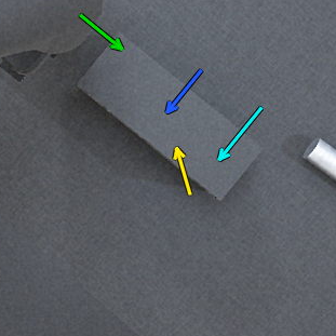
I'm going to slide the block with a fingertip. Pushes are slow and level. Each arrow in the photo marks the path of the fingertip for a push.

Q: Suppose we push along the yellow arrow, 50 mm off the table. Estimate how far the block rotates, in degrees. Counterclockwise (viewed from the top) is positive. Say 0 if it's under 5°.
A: 14
